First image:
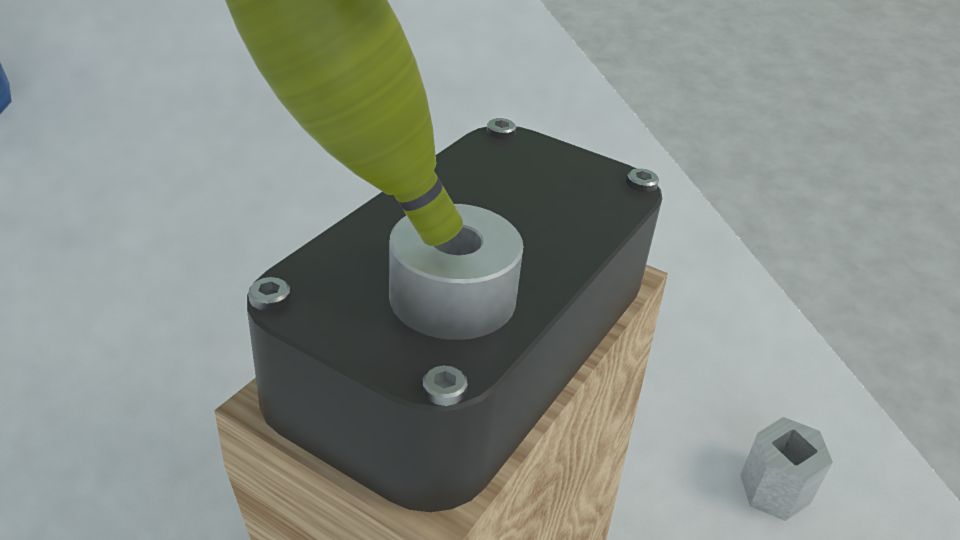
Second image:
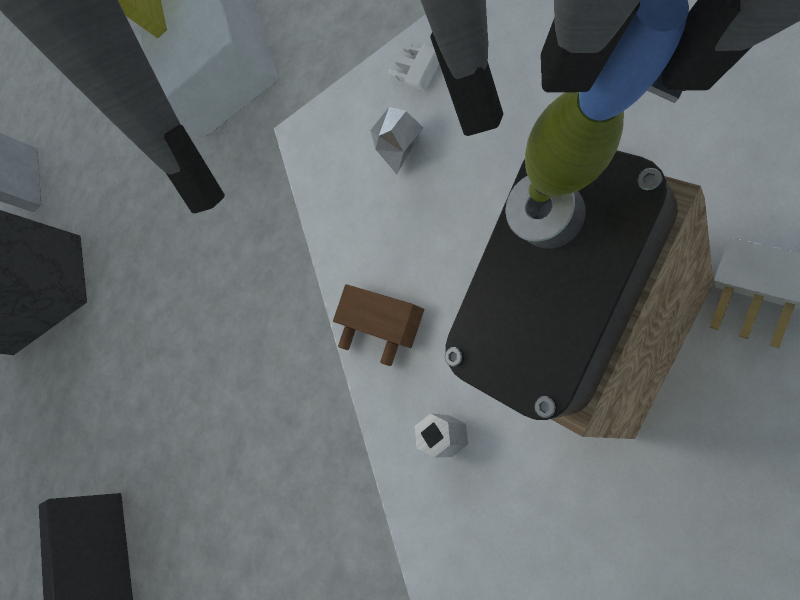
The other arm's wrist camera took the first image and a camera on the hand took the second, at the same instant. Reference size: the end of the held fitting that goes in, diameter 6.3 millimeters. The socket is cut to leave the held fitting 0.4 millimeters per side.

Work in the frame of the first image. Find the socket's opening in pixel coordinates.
(456, 239)
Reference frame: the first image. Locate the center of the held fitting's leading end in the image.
(443, 231)
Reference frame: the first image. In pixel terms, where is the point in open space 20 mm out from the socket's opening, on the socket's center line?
(465, 114)
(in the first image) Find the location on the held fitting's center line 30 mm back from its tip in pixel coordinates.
(328, 43)
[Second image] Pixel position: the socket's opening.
(538, 205)
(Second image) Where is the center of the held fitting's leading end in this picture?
(540, 190)
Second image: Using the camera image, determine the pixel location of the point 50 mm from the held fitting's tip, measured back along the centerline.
(599, 101)
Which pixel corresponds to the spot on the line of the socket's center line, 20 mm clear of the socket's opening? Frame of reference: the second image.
(510, 185)
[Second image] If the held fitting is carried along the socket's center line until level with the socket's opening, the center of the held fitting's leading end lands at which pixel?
(544, 193)
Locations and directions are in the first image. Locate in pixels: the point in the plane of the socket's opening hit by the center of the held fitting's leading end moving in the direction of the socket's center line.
(442, 250)
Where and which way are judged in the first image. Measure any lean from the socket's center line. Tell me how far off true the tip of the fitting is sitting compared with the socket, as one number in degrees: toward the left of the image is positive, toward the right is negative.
-31°
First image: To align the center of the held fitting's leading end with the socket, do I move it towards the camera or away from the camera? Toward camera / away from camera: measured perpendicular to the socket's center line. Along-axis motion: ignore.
Away
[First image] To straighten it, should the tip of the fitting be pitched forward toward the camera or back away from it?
The tip should be pitched back away from the camera.
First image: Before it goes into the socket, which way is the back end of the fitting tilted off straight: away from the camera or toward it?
The back end is tilted 3° away from the camera.
